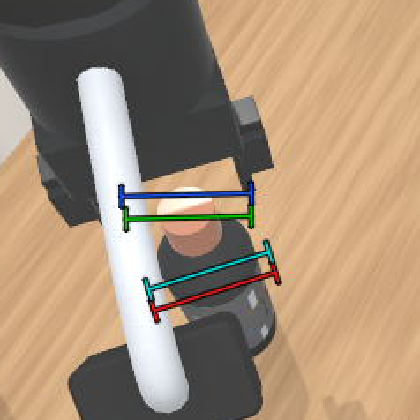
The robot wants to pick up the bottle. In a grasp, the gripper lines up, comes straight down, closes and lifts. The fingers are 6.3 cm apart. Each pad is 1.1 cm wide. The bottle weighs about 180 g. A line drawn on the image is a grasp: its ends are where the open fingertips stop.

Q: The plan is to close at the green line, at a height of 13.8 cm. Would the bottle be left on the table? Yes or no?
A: No
